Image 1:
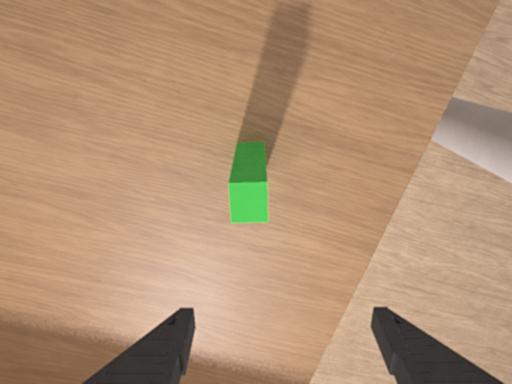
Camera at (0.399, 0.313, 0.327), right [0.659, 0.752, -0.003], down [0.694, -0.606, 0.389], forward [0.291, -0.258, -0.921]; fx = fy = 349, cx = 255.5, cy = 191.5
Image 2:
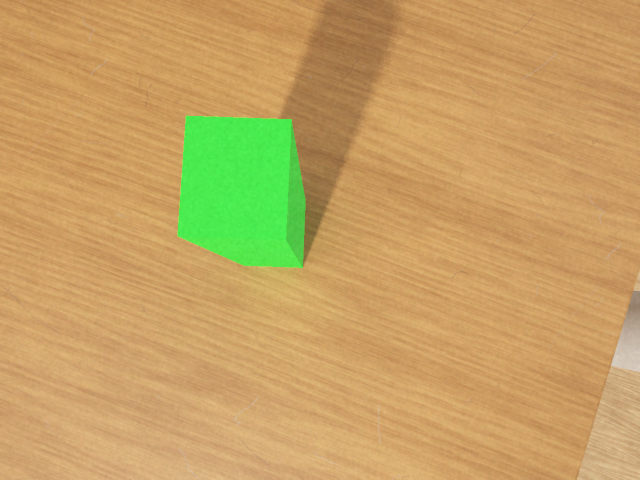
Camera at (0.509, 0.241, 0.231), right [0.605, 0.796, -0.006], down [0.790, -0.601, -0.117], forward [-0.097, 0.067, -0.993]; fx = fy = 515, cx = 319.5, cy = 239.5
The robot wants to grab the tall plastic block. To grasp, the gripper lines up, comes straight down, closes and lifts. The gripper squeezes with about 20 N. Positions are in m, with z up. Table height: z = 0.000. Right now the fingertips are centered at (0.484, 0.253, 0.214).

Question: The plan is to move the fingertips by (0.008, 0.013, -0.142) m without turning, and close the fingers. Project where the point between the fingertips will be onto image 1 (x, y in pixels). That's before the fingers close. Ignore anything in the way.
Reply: (289, 184)

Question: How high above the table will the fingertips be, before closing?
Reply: 0.071 m

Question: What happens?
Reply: A finger hits the tall plastic block on the way in.

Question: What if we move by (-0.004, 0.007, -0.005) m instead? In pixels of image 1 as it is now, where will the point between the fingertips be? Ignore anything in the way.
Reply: (287, 294)

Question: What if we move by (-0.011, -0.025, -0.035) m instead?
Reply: (226, 280)

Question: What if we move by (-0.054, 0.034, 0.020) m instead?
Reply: (260, 195)

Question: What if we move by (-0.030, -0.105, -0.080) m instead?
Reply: (127, 285)

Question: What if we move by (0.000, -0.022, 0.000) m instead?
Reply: (242, 343)

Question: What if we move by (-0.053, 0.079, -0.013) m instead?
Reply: (359, 84)

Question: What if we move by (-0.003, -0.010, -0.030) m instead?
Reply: (259, 280)
